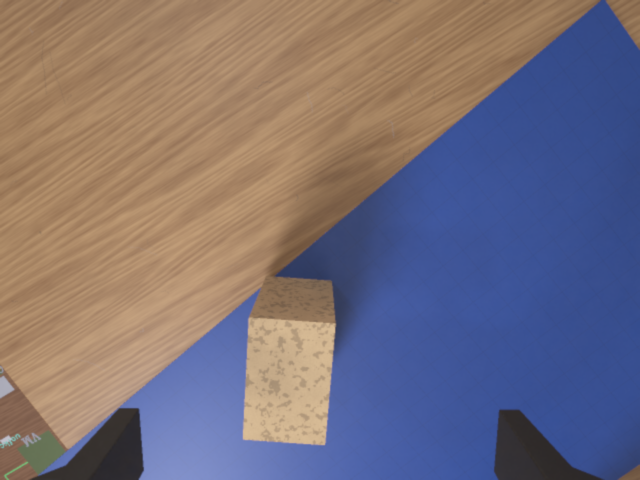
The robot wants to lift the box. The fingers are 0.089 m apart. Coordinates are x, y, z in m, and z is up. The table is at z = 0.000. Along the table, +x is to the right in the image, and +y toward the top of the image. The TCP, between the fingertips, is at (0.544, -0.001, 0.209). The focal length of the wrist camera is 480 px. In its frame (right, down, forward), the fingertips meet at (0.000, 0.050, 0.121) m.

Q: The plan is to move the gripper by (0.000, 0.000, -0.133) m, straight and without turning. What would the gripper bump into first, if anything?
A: Nothing

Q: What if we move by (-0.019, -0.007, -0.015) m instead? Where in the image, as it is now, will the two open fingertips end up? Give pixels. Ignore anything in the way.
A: (95, 431) and (408, 432)

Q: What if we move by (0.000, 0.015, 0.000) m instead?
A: (137, 383) and (500, 384)

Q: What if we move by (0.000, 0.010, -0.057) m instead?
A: (197, 320) and (441, 321)

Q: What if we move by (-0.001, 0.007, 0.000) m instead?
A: (137, 413) and (496, 414)
